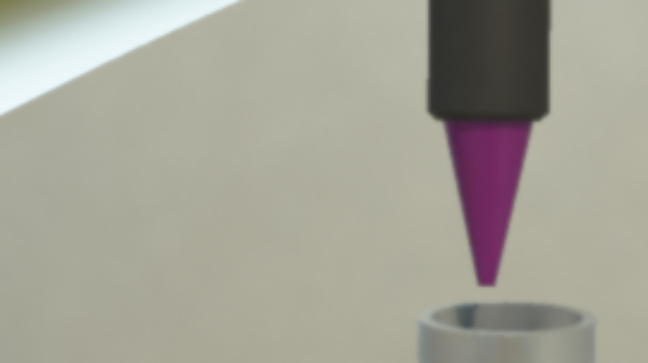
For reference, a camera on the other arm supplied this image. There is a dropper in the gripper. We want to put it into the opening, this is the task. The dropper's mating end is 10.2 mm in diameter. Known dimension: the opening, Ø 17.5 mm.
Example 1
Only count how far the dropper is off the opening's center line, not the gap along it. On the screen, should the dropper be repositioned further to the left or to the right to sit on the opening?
It should be repositioned further to the right.

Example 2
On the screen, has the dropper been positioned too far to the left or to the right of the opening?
It has been positioned too far to the left.
